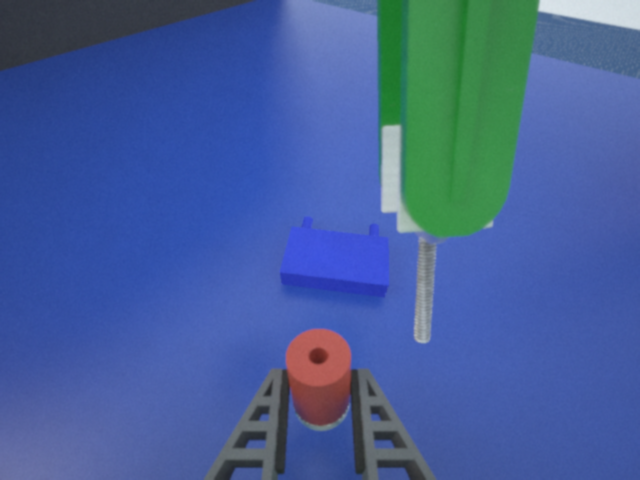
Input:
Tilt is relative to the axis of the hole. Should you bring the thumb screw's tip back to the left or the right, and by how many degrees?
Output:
The left, 4°
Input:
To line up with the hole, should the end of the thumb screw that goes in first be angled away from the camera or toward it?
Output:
away
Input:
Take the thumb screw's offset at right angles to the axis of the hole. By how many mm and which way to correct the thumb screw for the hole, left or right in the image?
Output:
31.3 mm left
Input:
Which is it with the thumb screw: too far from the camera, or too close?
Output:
Too far from the camera, 8.3 mm.
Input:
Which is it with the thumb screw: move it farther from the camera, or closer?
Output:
Move it closer to the camera, 8.3 mm.
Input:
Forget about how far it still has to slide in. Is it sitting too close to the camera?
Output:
No
